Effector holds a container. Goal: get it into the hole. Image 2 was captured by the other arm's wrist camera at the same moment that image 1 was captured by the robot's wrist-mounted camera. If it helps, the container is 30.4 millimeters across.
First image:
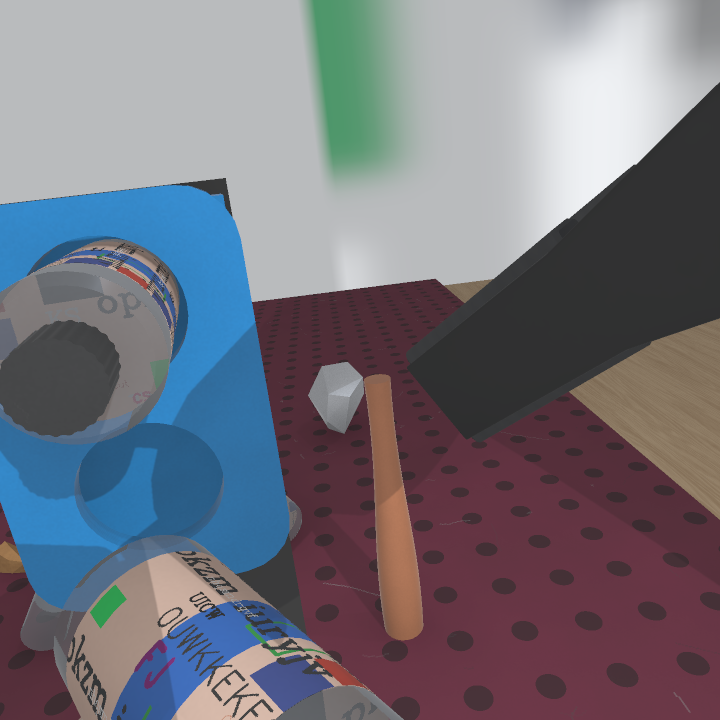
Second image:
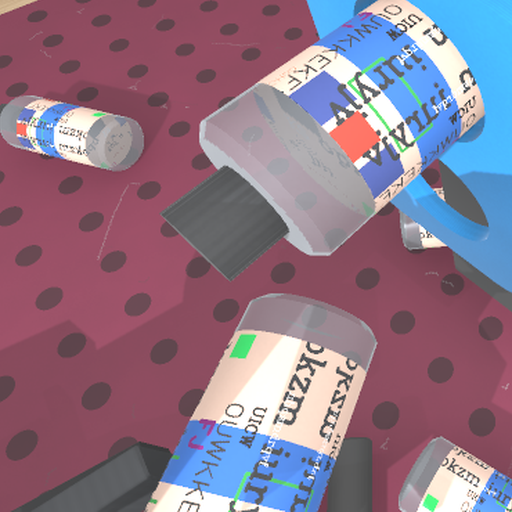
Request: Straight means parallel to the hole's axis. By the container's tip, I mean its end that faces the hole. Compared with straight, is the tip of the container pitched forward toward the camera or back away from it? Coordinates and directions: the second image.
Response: The tip is pitched back away from the camera.
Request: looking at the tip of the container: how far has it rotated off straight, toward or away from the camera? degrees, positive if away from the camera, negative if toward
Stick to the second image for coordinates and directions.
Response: +13°
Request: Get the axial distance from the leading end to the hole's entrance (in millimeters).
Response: 43.1
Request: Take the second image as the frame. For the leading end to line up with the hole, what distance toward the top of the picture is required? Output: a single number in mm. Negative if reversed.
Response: 1.7
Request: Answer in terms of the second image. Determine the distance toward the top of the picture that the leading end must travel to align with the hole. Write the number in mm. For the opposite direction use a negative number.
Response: 1.7
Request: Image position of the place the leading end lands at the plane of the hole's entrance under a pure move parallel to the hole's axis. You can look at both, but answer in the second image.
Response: [441, 198]
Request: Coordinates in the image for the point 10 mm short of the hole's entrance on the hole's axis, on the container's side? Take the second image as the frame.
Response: [412, 218]
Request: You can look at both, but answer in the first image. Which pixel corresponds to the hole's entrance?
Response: [151, 488]
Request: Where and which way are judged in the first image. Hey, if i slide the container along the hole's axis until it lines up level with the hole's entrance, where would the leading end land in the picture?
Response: [156, 494]
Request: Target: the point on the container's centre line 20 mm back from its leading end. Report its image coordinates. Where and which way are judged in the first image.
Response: [188, 670]
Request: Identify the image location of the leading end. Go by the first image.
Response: [141, 610]
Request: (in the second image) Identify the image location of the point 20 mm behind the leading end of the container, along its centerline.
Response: [280, 403]
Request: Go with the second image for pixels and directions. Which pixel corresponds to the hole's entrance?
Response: [438, 193]
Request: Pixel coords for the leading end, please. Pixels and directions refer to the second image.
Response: [317, 318]
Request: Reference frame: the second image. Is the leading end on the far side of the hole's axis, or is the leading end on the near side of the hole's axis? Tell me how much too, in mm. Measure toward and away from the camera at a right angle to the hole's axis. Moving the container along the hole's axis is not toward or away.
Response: 1.4 mm to the far side
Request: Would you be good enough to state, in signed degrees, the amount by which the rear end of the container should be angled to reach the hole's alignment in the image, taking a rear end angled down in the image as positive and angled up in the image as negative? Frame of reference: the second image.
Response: -23°
